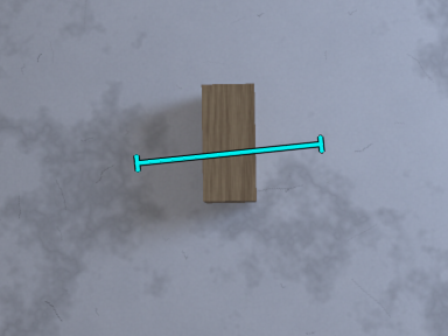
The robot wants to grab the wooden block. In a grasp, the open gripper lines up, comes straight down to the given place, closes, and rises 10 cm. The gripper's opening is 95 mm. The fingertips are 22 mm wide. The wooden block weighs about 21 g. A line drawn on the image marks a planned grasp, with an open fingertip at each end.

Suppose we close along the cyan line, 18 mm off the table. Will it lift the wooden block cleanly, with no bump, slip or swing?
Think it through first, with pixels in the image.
Open fingertips: (137, 163) and (321, 144)
Way in: clear.
The fingers overlap it by 4 mm from their tips.
Width at the pads: 28 mm
Once gripped, the pads press on it head-on.
Weight: about 21 g
Center of mass: (229, 145), 5 mm horizontally from the middle of where it's gripped
The pads can hold that.
Answer: Yes
